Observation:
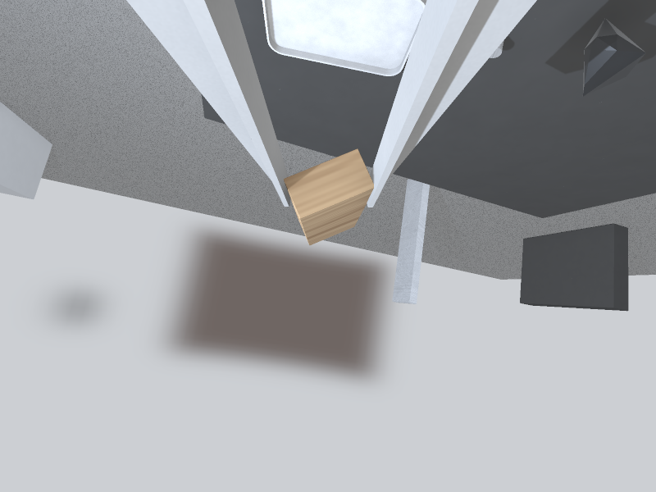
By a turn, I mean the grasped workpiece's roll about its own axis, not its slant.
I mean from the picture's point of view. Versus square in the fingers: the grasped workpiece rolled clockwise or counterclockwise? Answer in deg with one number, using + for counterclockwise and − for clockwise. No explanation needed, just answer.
23.7

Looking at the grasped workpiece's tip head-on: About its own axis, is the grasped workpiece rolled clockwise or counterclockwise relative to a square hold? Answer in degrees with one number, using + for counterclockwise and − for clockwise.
-23.7
